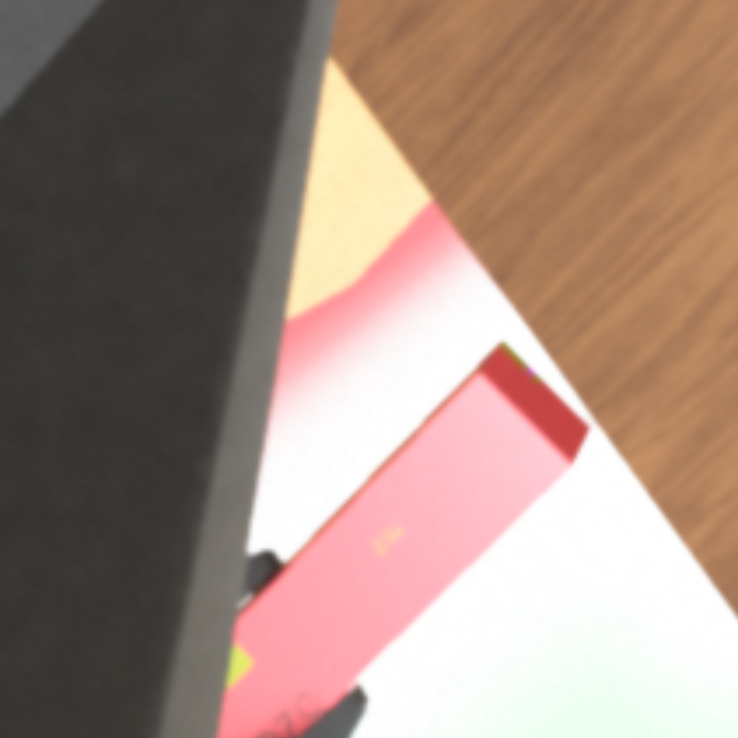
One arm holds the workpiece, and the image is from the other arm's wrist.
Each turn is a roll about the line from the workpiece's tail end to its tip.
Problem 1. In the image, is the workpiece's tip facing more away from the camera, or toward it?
Toward
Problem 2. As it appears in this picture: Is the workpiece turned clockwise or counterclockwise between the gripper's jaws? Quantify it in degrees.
Counterclockwise, 14.5°
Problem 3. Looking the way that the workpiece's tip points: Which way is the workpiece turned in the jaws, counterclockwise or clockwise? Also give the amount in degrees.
Clockwise, 14.5°
